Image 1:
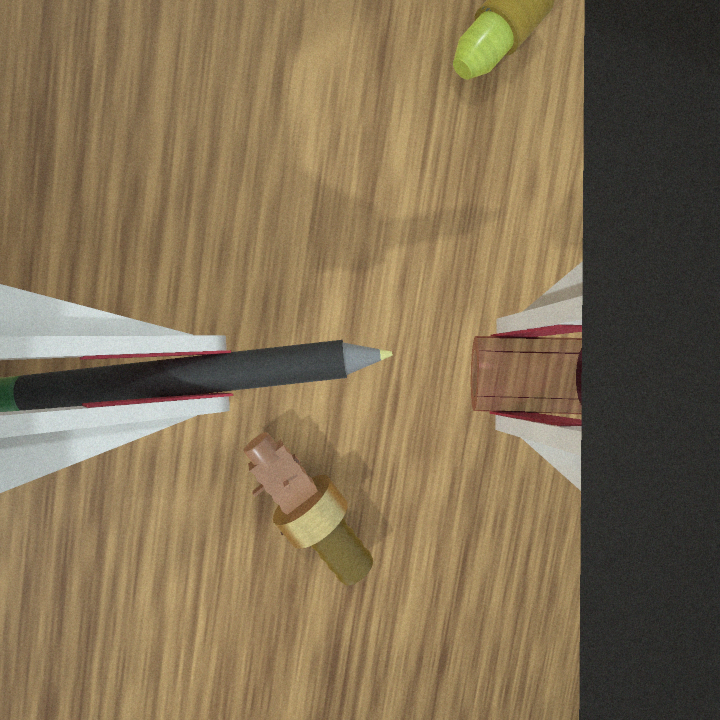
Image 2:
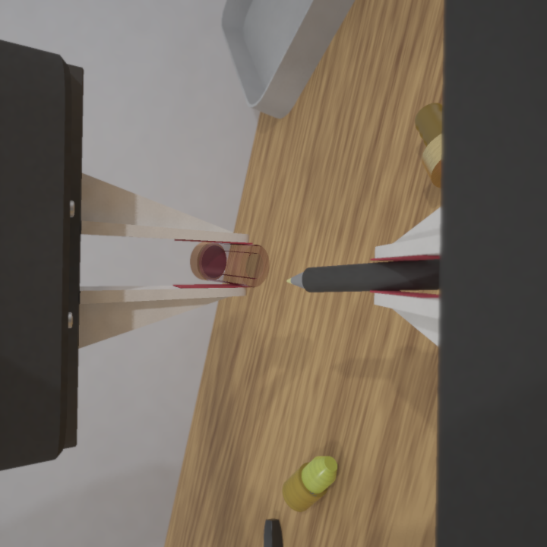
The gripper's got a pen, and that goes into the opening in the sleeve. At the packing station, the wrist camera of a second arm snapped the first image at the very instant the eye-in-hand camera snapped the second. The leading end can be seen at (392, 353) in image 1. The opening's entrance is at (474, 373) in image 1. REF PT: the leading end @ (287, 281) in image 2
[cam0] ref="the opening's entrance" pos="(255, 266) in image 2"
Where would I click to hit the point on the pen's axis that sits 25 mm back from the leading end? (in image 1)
(288, 365)

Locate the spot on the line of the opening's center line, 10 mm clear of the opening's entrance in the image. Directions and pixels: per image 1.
(432, 372)

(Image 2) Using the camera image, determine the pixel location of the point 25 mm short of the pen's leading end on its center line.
(340, 278)

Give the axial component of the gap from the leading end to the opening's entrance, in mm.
19.9

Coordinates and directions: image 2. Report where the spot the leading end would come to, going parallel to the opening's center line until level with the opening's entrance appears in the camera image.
(250, 276)

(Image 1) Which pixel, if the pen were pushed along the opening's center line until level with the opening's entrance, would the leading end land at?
(476, 355)

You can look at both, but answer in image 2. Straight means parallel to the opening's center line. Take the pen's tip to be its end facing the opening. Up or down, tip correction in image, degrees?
Up 7°

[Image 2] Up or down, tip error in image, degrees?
Down 7°

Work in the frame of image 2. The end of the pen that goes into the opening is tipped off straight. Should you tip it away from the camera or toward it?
toward

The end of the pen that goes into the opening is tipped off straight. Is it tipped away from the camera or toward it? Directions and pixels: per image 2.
away

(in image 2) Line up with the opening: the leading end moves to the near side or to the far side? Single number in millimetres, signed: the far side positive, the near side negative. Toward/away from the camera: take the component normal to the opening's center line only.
2.1

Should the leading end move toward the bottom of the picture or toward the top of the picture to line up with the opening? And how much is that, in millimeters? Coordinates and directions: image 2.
4.5 mm up

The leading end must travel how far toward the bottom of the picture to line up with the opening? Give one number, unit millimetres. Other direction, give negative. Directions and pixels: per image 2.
-4.5

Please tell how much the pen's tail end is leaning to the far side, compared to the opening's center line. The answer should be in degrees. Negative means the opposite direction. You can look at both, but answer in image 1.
-5
